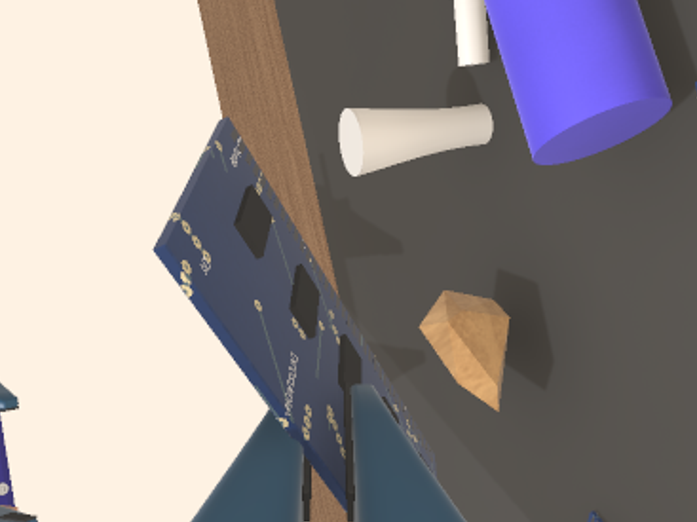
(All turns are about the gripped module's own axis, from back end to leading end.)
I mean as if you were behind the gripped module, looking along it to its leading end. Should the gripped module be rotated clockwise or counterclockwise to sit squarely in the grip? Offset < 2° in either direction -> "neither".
clockwise
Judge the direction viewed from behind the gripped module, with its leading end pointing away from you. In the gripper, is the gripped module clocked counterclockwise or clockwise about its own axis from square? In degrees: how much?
counterclockwise, 28°
